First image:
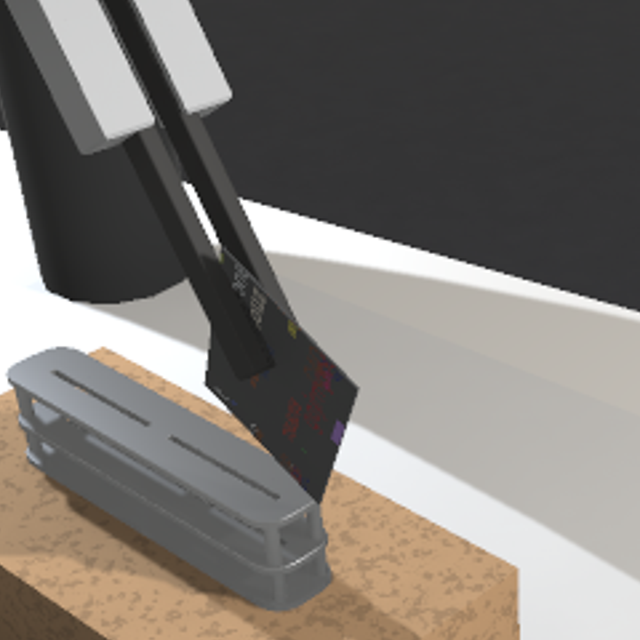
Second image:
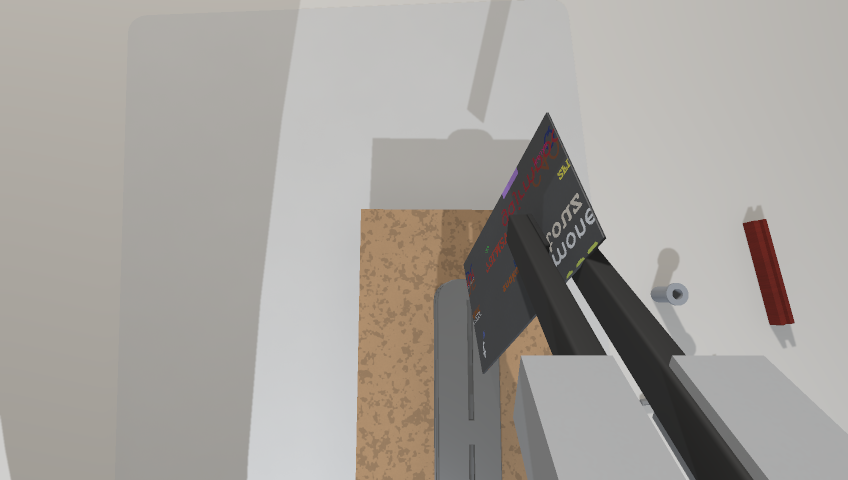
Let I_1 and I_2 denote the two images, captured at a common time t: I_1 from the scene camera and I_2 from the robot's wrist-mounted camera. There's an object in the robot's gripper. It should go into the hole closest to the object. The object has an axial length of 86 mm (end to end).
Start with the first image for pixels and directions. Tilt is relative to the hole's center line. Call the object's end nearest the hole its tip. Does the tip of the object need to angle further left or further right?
Further right
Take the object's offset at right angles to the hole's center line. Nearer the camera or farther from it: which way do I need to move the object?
Farther from it.
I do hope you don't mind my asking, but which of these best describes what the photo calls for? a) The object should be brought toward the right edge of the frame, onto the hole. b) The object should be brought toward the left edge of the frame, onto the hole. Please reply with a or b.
b
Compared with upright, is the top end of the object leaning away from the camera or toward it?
toward
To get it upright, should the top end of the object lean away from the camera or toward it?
away
